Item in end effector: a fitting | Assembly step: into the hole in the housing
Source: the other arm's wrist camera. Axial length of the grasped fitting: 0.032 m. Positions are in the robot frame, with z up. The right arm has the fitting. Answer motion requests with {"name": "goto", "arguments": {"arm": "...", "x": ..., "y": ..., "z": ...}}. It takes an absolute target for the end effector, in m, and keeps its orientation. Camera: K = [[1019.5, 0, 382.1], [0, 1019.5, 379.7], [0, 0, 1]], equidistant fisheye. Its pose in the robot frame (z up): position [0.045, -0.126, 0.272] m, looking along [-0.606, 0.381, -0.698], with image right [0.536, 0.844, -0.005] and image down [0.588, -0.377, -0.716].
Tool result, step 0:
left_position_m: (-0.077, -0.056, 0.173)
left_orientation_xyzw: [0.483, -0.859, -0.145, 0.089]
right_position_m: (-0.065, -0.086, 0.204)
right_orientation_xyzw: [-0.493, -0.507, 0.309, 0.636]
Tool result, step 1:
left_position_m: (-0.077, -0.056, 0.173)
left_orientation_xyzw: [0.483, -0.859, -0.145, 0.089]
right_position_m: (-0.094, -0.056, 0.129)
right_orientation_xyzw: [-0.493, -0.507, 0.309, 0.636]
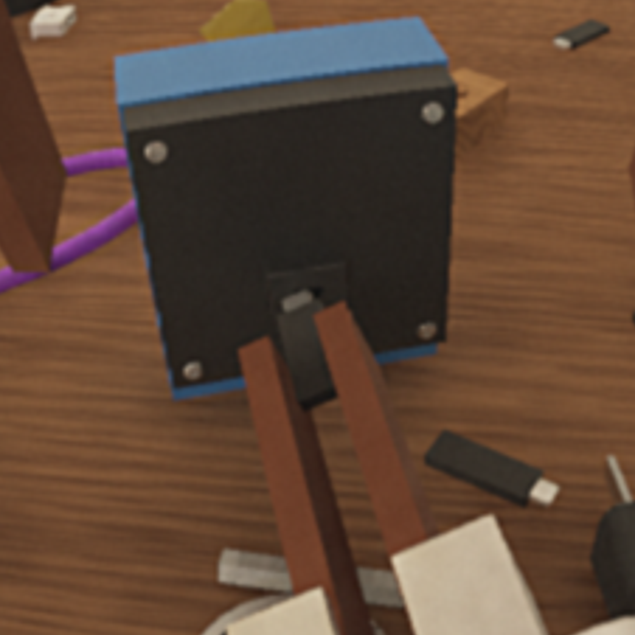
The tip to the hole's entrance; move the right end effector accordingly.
{"name": "goto", "arguments": {"arm": "right", "x": -0.093, "y": -0.053, "z": 0.129}}
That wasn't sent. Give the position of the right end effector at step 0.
(-0.065, -0.086, 0.204)
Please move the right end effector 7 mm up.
{"name": "goto", "arguments": {"arm": "right", "x": -0.094, "y": -0.056, "z": 0.136}}
